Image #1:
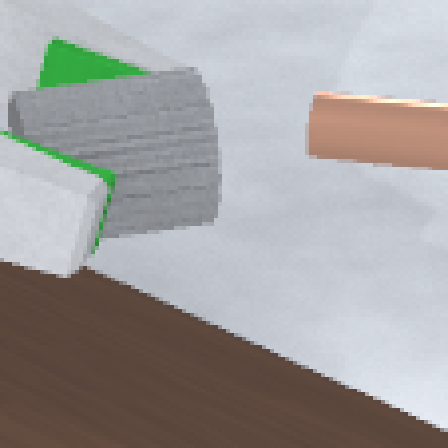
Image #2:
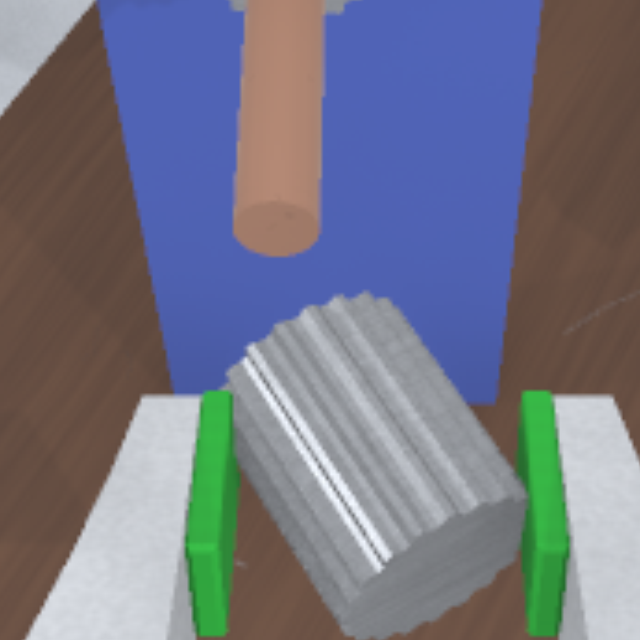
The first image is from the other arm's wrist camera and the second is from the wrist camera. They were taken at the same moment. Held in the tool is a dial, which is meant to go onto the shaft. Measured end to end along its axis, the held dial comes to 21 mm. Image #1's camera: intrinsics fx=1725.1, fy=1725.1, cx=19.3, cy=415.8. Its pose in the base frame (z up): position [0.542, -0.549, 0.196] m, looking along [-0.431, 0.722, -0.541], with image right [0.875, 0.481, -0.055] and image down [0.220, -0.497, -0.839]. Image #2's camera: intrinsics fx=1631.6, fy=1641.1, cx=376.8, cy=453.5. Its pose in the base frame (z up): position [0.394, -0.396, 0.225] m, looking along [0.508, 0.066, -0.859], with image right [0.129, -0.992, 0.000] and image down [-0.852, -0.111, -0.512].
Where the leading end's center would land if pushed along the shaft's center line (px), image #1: [307, 157]
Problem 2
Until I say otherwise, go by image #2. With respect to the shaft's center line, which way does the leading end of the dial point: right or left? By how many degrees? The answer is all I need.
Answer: 31° left
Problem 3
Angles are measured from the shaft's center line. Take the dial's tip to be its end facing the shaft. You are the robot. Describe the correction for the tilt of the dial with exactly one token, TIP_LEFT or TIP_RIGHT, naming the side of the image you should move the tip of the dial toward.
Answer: TIP_RIGHT
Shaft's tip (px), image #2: [276, 229]
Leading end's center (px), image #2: [308, 370]
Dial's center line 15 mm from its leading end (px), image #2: [401, 510]
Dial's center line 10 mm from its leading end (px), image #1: [116, 158]
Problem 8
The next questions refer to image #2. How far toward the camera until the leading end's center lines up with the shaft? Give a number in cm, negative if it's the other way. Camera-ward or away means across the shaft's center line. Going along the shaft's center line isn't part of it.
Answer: 0.3
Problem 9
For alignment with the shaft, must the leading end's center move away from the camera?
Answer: No
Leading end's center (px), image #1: [201, 146]
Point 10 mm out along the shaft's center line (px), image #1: [228, 115]
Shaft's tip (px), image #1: [314, 124]
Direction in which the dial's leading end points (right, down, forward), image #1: [0.98, -0.15, 0.09]
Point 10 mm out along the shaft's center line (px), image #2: [272, 326]
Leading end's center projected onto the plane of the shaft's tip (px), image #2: [311, 250]
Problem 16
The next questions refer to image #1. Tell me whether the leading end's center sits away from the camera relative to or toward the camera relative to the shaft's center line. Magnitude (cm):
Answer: 0.1 cm toward
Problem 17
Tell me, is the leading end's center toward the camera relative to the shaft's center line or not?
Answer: Yes
